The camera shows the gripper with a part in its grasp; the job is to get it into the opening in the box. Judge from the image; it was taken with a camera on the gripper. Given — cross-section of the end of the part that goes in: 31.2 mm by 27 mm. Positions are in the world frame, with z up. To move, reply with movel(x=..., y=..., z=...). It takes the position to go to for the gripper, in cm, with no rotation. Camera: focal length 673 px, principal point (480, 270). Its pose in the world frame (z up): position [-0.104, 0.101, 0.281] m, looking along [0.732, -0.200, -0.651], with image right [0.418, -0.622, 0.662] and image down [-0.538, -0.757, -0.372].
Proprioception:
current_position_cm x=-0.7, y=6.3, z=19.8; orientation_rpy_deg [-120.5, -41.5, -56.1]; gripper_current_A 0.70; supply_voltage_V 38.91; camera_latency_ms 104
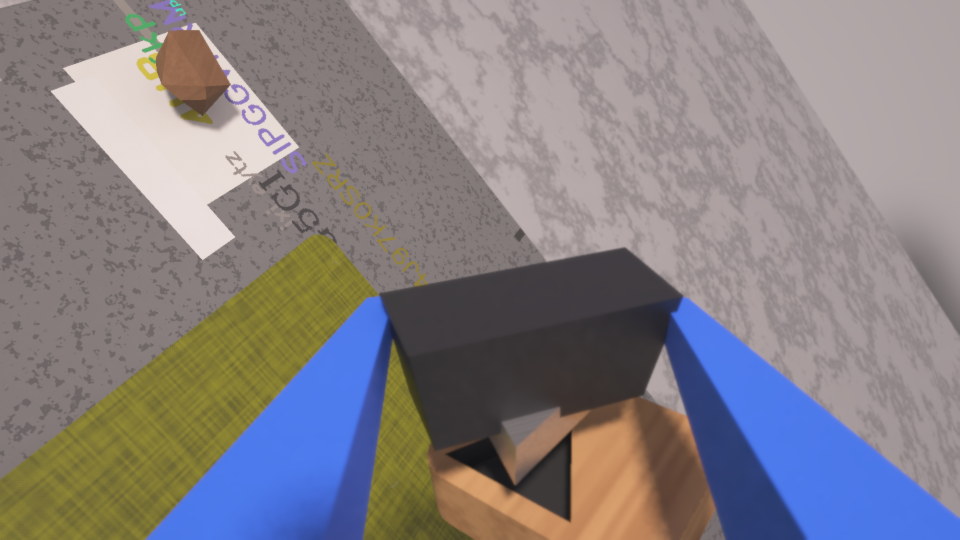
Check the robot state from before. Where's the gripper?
x=-0.7, y=6.3, z=19.8
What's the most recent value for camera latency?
104 ms
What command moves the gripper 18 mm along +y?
movel(x=-0.7, y=8.1, z=19.8)
